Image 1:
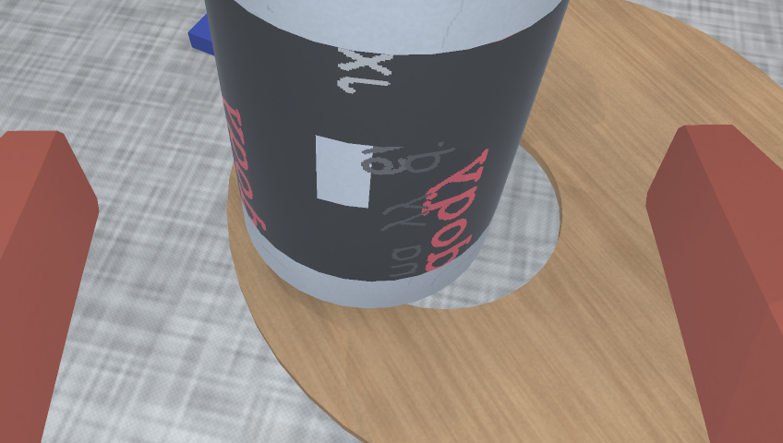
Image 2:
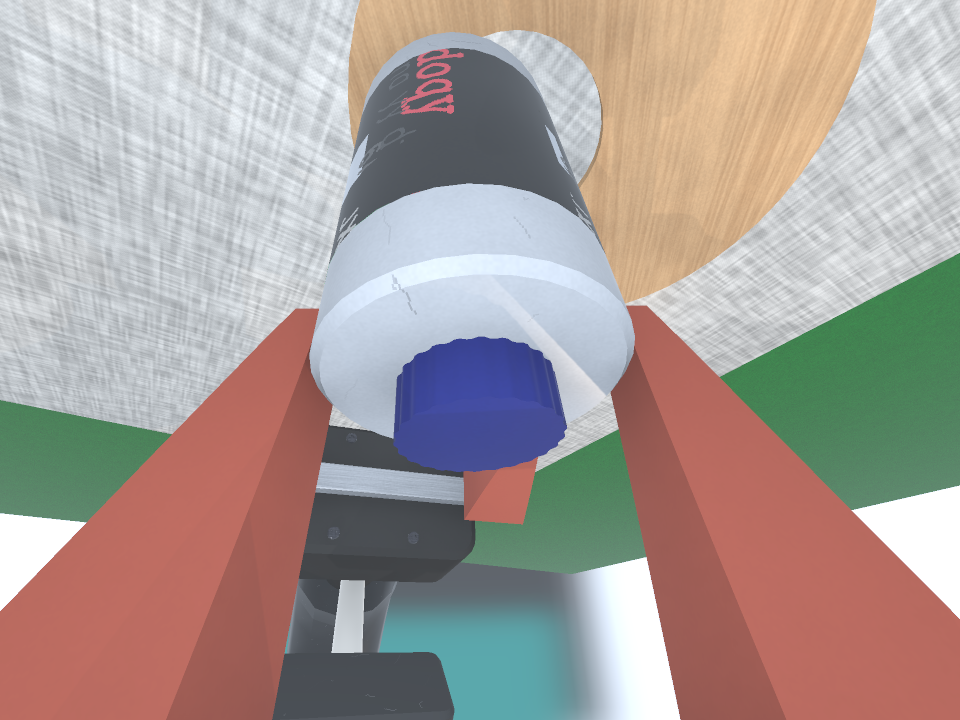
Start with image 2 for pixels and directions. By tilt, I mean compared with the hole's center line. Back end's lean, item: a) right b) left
a
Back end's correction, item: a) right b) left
b
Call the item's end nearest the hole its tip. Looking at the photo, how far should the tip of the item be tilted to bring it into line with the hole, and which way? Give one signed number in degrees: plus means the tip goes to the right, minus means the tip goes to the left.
3°
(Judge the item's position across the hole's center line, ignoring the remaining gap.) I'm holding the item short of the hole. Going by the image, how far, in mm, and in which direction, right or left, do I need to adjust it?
19 mm, right
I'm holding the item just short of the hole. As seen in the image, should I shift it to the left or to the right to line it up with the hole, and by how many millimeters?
To the right, 19 mm
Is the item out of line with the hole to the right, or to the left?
left
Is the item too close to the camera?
Yes.
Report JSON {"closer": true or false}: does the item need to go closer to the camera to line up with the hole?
{"closer": false}
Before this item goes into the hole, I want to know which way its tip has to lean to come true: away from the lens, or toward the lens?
Away from the lens
